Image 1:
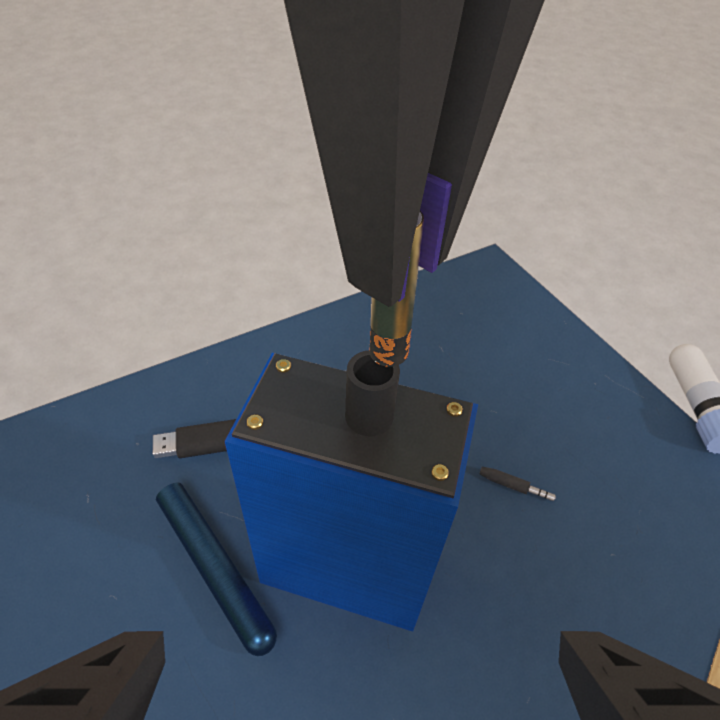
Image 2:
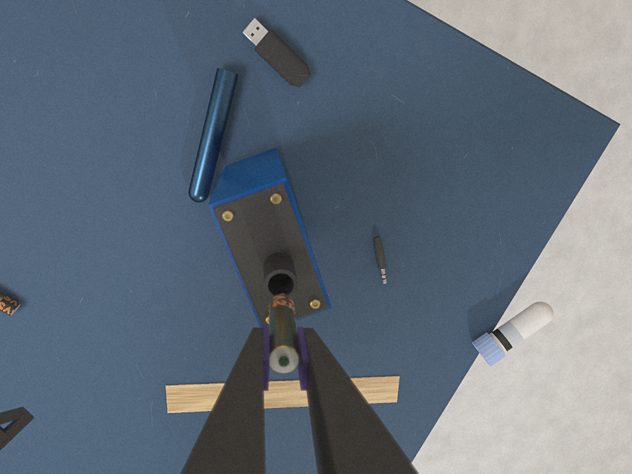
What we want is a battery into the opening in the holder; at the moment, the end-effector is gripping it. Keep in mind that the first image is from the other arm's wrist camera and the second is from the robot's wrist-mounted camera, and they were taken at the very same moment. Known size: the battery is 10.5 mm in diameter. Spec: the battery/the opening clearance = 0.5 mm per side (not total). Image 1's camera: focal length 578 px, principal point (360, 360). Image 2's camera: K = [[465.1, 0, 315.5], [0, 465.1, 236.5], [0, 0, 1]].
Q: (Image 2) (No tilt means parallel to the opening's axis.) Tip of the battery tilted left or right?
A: Right
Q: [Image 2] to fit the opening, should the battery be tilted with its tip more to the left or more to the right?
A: left
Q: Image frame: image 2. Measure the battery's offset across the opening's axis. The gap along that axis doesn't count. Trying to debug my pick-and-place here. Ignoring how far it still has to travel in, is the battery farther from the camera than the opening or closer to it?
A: Farther
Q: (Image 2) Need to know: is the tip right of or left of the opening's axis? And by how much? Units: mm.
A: left, 0.5 mm
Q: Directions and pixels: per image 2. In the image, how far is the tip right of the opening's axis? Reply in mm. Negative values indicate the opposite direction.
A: -0.5
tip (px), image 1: (388, 352)
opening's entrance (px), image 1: (373, 369)
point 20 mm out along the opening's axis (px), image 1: (377, 320)
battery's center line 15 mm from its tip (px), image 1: (391, 313)
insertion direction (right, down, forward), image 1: [-0.04, 0.66, 0.75]
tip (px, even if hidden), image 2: (281, 304)
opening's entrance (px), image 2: (280, 285)
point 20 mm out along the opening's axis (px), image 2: (283, 304)
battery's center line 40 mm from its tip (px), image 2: (283, 354)
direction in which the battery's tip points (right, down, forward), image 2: [-0.09, -0.29, 0.95]
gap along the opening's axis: 10.6 mm
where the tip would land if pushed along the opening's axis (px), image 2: (280, 294)
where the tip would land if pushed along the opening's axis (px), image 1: (386, 377)
